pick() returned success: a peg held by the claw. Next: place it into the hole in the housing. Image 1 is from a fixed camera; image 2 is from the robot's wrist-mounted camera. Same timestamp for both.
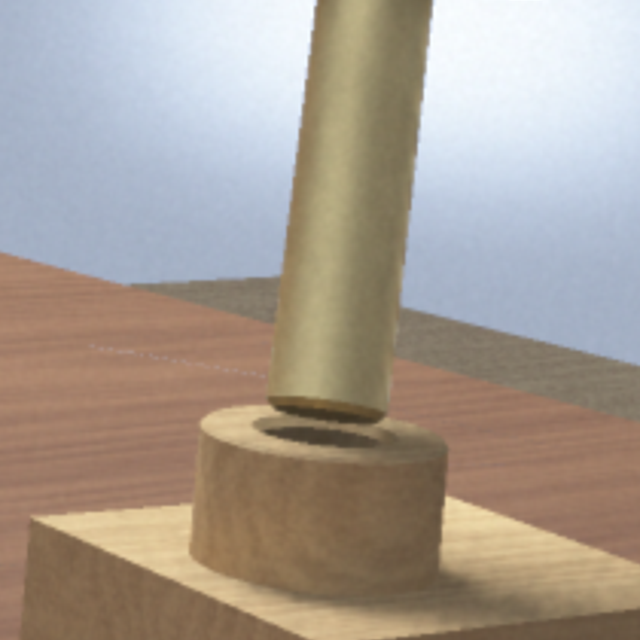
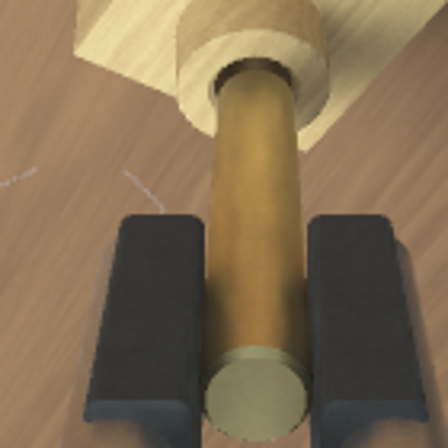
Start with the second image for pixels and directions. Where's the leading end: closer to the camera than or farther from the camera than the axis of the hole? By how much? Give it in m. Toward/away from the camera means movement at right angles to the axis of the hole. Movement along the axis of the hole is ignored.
Farther, 0.0008 m

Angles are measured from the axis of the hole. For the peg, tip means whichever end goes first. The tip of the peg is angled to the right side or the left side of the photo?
It is angled to the right side.

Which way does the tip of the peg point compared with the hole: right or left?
Right

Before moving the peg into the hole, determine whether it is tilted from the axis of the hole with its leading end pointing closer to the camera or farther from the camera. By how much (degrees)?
Farther, 17°

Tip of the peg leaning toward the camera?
No
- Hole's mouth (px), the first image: [324, 431]
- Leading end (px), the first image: [325, 415]
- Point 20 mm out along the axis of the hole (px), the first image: [341, 222]
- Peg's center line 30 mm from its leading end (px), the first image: [361, 108]
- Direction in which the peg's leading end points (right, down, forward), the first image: [-0.14, 0.93, -0.33]
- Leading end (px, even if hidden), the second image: [256, 102]
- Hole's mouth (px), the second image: [253, 90]
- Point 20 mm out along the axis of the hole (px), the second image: [261, 193]
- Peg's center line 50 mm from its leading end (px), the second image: [256, 315]
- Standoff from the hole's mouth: 0.0017 m
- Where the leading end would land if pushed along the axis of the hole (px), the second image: [255, 94]
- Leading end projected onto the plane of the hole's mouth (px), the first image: [324, 432]
